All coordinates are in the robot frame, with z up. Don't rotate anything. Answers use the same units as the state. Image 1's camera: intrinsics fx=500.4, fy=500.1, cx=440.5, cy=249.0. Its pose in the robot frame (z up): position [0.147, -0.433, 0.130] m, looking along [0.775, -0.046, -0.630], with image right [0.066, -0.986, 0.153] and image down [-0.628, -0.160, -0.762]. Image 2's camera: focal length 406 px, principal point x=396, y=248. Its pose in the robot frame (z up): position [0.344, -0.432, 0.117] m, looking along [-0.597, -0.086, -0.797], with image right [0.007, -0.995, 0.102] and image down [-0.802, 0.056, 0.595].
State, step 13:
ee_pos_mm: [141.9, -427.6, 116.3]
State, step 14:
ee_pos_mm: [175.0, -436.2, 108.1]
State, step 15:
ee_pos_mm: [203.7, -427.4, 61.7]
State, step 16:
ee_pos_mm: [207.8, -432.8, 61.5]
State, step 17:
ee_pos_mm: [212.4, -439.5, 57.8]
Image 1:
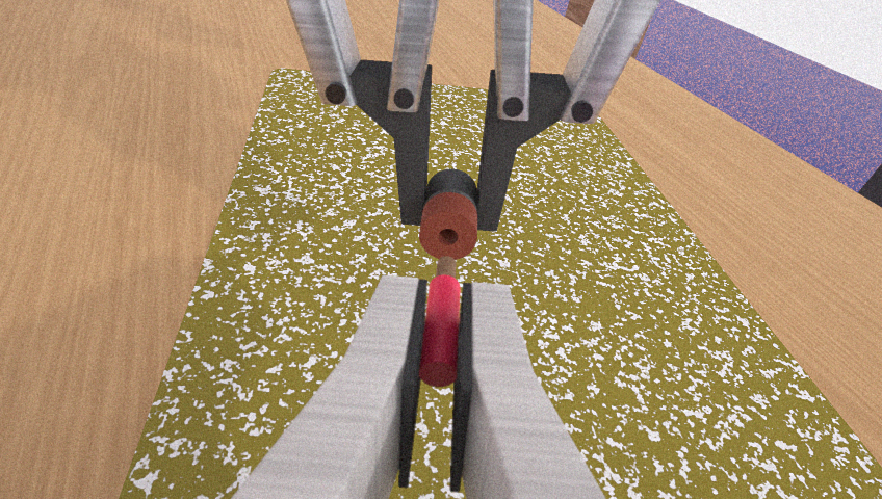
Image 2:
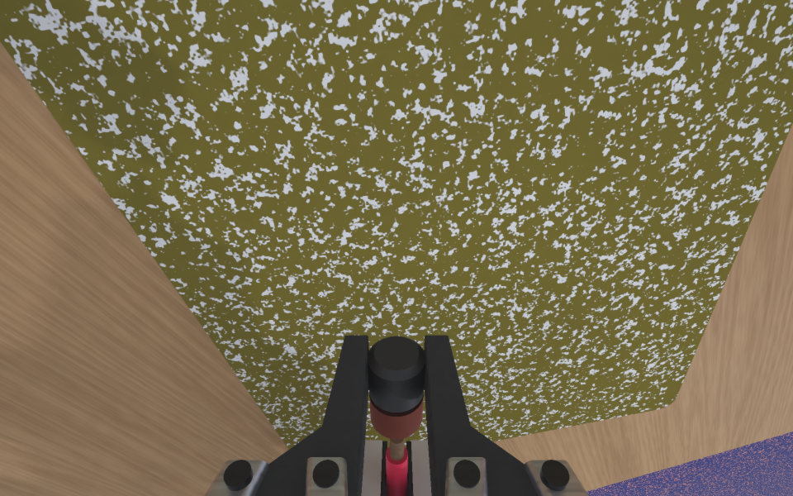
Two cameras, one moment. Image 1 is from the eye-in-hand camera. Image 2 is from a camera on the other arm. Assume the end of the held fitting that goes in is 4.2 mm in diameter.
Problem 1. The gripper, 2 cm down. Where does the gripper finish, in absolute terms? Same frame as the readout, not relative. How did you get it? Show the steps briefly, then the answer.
Now at [212.4, -439.5, 57.8]
Move by [0.0, 0.0, -20.0]
x: 212.4 + 0.0 = 212.4
y: -439.5 + 0.0 = -439.5
z: 57.8 - 20.0 = 37.8
Answer: [212.4, -439.5, 37.8]
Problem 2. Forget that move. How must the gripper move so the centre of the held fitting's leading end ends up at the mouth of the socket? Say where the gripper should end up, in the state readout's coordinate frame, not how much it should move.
[222.7, -439.4, 57.2]
